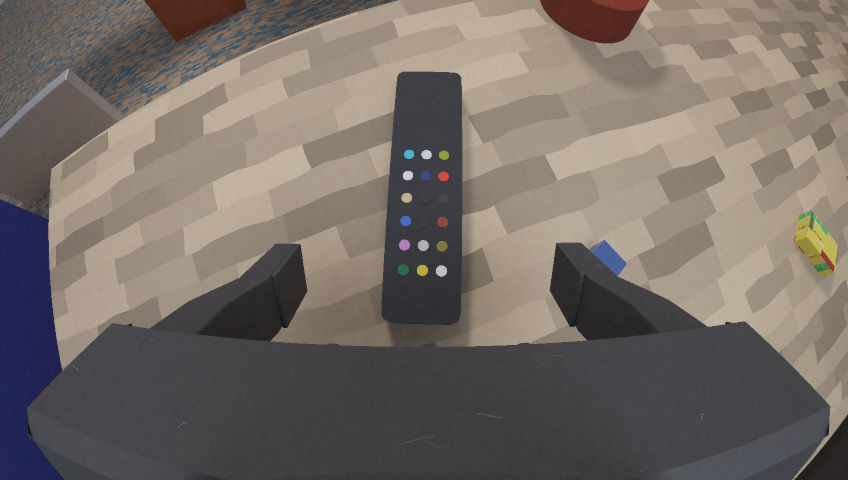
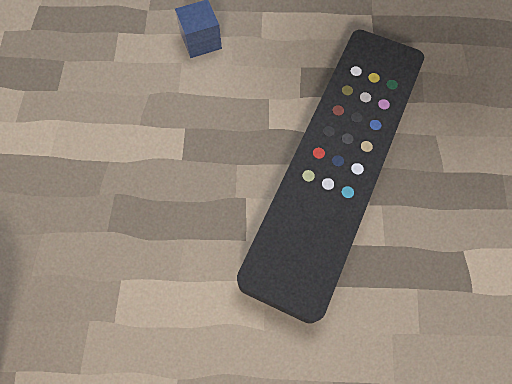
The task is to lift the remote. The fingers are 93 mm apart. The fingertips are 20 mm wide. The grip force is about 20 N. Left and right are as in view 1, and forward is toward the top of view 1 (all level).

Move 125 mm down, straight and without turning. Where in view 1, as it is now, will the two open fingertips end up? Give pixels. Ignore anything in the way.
(361, 297) and (496, 297)

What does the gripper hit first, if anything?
The table

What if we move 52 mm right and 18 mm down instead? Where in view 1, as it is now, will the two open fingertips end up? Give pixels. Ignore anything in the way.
(440, 275) and (642, 271)

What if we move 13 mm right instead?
(338, 268) and (584, 266)
